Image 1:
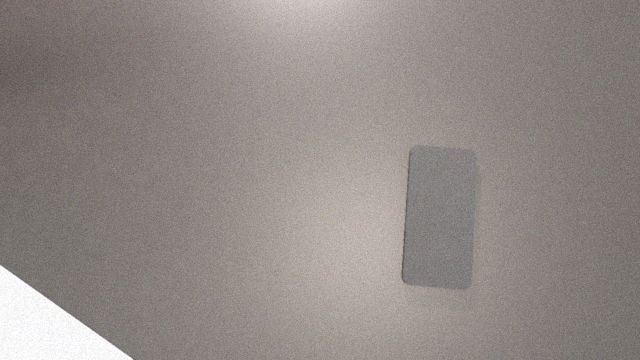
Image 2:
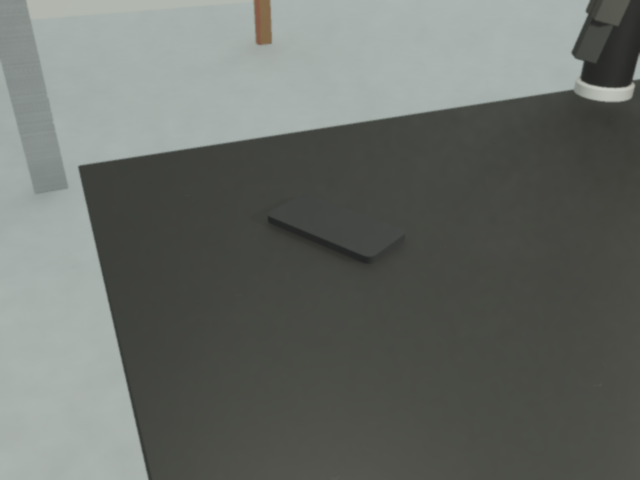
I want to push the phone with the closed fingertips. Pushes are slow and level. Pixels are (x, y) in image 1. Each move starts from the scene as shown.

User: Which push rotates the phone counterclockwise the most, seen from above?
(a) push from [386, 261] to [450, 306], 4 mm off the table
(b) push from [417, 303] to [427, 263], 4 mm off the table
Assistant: (a)

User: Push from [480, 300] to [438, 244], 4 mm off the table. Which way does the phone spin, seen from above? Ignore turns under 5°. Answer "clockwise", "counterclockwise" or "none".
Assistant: clockwise

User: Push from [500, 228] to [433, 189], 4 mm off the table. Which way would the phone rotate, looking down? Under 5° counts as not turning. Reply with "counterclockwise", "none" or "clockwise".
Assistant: counterclockwise

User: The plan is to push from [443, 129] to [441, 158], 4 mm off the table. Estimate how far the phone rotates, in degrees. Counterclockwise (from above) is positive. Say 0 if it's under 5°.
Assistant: 0

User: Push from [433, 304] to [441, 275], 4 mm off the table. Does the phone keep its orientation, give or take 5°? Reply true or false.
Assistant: true

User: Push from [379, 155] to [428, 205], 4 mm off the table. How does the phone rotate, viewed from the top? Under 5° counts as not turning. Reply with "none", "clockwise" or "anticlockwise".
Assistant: clockwise

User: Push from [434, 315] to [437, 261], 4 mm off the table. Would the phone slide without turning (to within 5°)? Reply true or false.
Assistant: true

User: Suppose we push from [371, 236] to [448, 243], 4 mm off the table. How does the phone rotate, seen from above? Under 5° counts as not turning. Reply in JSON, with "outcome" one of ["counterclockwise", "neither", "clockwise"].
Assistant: {"outcome": "counterclockwise"}

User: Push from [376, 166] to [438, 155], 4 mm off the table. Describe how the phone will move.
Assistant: It slides, and turns clockwise by about 25° (seen from above).

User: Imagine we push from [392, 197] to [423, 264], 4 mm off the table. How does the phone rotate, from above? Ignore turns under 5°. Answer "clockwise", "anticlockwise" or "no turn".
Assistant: anticlockwise

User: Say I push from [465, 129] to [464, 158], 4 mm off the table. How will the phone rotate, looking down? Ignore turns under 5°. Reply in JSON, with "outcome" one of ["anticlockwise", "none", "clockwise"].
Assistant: {"outcome": "none"}
